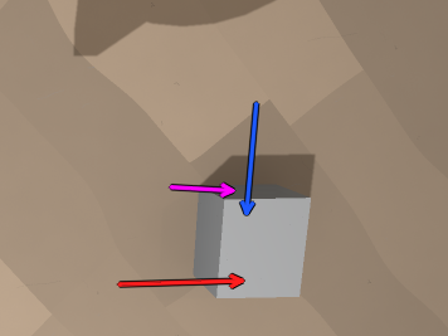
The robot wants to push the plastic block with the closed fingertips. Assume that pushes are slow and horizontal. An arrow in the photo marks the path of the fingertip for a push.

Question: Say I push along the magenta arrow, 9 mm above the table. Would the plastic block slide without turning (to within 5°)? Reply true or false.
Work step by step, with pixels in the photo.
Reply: The push goes from [171, 187] to [232, 190].
In the photo, it goes mostly right.
The center of mass is at [247, 239]. Projected to the push's height, it's at [240, 234].
The push's line passes above the center of mass.
Pushing right, above the center of mass, turns it clockwise.
Answer: false
